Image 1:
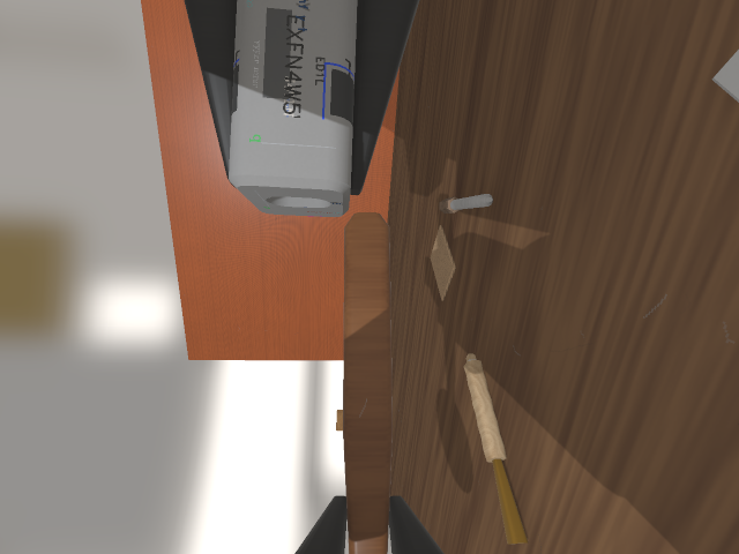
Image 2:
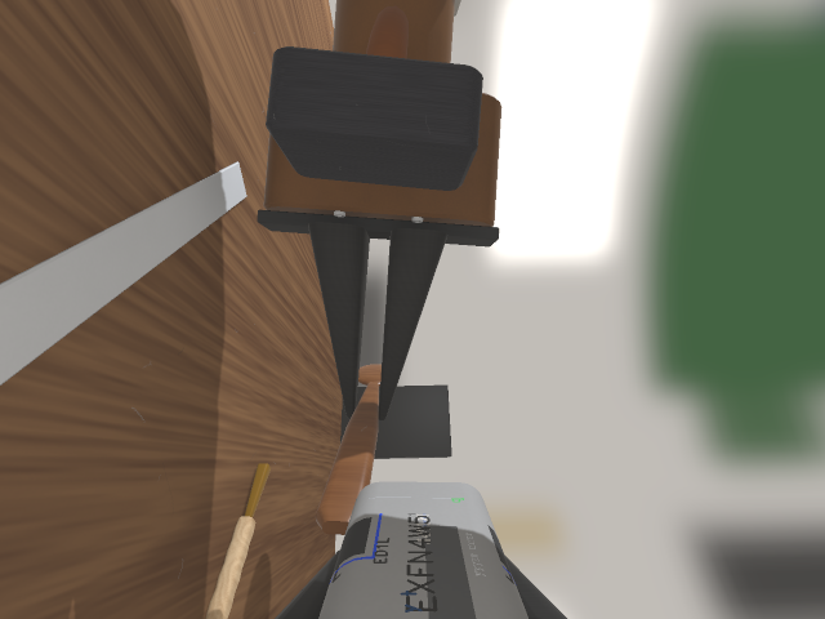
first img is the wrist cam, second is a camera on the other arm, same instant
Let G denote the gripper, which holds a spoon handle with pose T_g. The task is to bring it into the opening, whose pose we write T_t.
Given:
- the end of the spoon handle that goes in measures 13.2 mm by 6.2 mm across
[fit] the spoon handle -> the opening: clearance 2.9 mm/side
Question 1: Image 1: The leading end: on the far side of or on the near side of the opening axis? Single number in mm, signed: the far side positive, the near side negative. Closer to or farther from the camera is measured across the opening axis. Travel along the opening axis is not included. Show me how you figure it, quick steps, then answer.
Image 1: leading end at (367, 214), opening at (299, 202)
Image 2: leading end at (337, 527), opening at (415, 547)
Let g be the gap along the axis, d the offset away from image 1's camera, and s the offset to the right in image 1
s ≈ 20.0 mm
In image 1 it looks 1.9 mm out along the axis: 0.97 g + 0.23 d - 0.02 s = 1.9
In image 2 it looks 4.5 mm out along the axis: 0.51 g - 0.86 d - 0.02 s = 4.5
Solving: g = 3.3 mm, d = -3.8 mm
Answer: -3.8

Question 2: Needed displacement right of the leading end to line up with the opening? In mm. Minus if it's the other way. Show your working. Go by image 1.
Leading end at (367, 214), opening at (299, 202)
Gap along the axis ≈ 3.3 mm
Pushed straight in, it lands at (367, 203)
Its miss has a component of 68.3 px right
Scale that way ≈ 3.41 px/mm
Offset = 68.3 / 3.41 = 20.0 mm
Answer: -20.0

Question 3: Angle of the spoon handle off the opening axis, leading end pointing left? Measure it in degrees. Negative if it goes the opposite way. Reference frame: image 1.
1

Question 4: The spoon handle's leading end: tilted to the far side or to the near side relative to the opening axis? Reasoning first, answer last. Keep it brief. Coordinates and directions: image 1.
If it were straight, the spoon handle would be seen about 78° from end-on
It's seen about 70° from end-on
Its rear end leans 78 - 70 = 8° to the near side, so its leading end points to the far side
Answer: Far side
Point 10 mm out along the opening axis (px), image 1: (297, 236)
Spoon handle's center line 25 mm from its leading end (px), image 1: (367, 299)
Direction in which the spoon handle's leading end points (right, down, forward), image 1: [0.00, -0.99, 0.17]
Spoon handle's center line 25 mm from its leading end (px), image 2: (350, 475)
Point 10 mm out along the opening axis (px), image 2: (415, 526)
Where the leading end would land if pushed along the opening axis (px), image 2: (335, 535)

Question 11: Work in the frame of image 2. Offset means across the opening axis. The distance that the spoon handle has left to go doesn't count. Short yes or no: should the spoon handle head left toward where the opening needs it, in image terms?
No

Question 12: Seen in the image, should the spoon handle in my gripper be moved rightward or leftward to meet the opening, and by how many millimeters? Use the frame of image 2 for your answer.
Rightward, 20.4 mm
